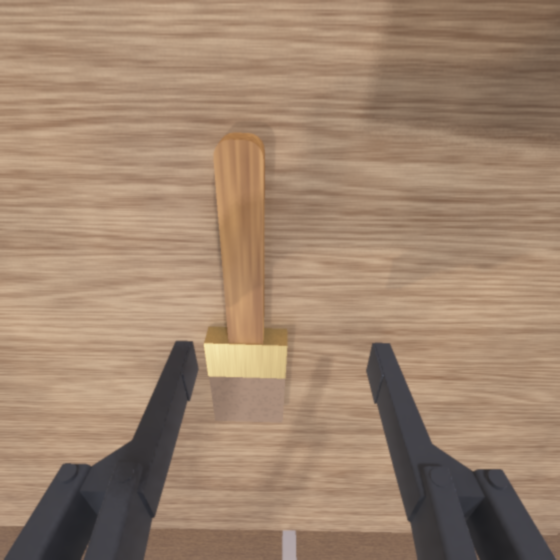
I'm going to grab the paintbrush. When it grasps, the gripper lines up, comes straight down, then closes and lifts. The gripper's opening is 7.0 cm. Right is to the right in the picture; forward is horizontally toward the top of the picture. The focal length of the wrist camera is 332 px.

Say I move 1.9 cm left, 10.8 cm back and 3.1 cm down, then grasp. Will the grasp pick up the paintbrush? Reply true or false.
false

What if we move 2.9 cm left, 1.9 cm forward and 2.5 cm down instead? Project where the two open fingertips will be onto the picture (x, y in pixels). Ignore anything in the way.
[135, 280] and [295, 281]

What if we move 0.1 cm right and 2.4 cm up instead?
[184, 407] and [388, 410]

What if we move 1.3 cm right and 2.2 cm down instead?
[235, 319] and [387, 320]
